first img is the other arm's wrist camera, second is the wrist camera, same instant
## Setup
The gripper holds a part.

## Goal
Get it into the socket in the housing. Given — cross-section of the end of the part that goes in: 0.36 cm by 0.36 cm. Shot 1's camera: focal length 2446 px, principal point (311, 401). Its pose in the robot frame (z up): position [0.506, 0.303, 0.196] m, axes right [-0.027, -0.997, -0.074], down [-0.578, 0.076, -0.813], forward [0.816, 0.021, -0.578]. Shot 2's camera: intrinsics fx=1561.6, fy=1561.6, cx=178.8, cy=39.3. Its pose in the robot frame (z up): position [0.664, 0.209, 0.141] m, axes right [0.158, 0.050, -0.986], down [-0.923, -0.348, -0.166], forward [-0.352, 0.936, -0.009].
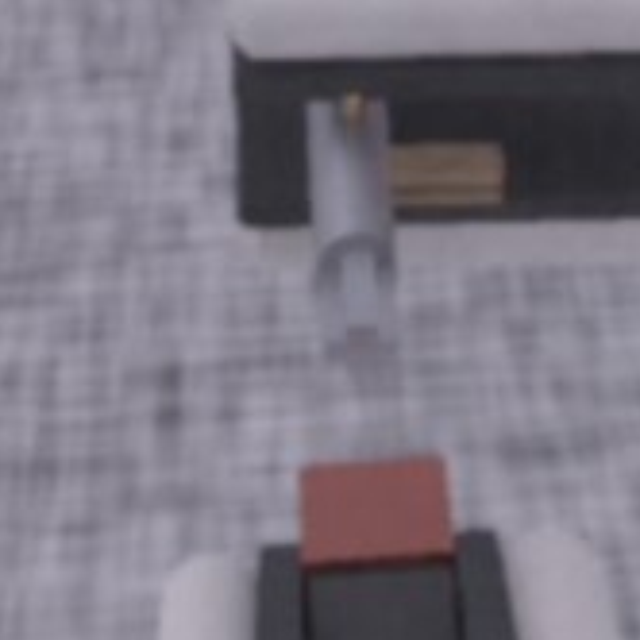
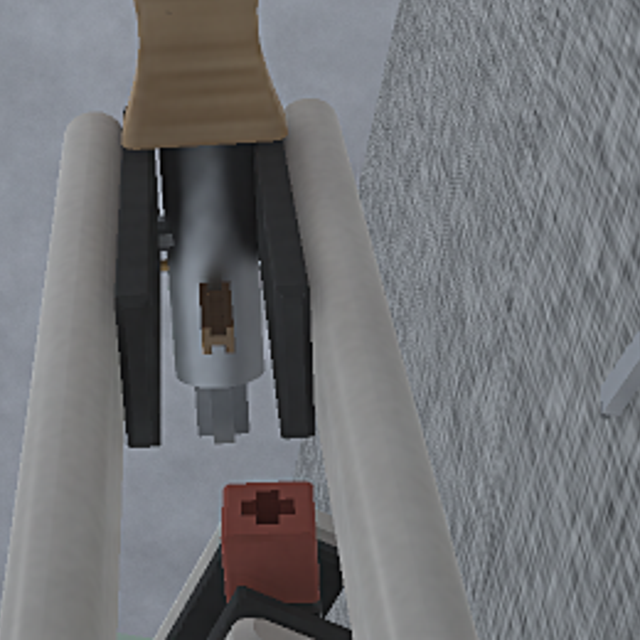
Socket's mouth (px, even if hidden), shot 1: (374, 499)
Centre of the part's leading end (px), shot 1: (361, 350)
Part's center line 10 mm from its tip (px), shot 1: (352, 202)
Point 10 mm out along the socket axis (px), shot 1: (361, 336)
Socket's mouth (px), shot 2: (267, 507)
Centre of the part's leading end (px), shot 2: (223, 429)
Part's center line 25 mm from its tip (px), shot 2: (202, 103)
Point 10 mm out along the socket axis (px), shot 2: (258, 387)
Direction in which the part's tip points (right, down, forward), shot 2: [0.06, 0.93, 0.36]
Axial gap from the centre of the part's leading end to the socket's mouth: 7 mm
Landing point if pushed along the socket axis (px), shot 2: (230, 508)
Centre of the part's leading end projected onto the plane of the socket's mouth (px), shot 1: (369, 462)
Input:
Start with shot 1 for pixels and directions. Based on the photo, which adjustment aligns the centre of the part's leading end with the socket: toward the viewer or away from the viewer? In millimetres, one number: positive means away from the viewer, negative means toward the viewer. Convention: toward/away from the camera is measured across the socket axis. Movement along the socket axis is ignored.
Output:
3
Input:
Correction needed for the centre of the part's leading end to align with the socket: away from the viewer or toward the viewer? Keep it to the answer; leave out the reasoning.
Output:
Away
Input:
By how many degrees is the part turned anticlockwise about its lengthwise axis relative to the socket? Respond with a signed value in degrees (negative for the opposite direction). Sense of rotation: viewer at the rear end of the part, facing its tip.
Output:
3.7
